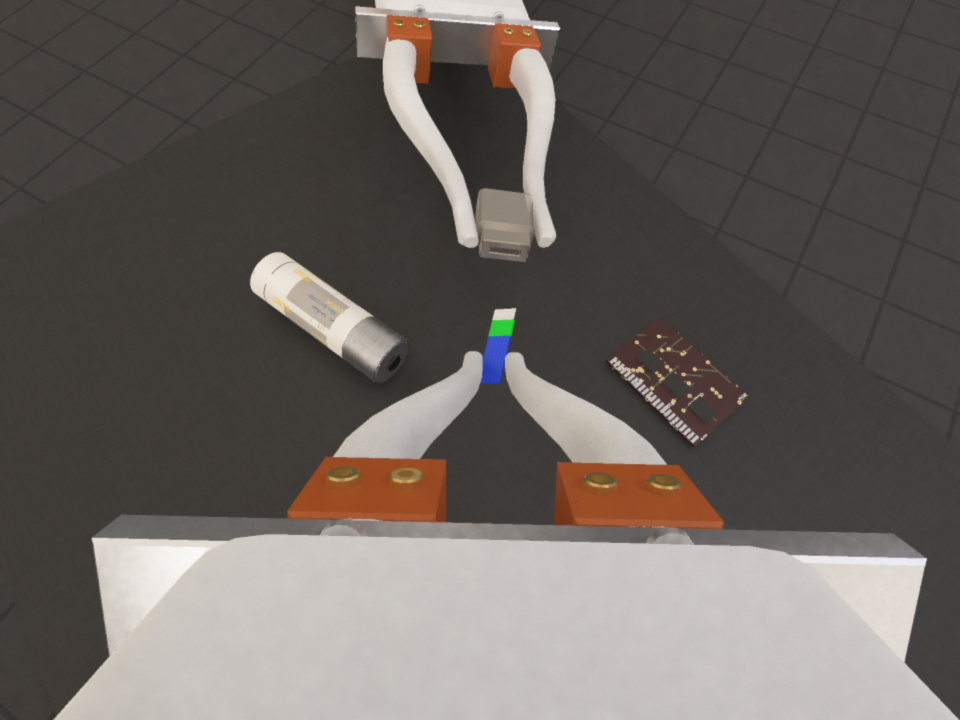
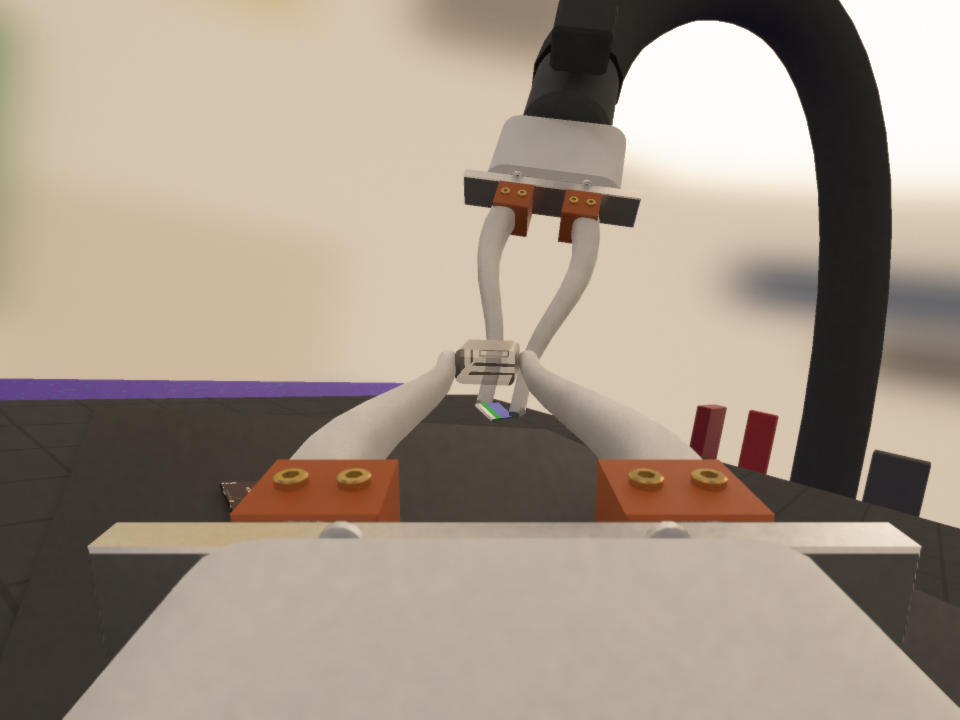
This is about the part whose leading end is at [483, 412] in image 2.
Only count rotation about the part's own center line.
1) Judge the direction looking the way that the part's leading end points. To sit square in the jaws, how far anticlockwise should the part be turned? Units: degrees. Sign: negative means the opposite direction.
-30
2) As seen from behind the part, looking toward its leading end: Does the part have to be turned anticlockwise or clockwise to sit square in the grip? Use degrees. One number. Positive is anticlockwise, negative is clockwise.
-30
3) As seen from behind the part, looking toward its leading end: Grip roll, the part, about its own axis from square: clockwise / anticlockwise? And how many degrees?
anticlockwise, 30°
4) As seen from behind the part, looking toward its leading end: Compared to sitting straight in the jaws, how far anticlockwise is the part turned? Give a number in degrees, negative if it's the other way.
30
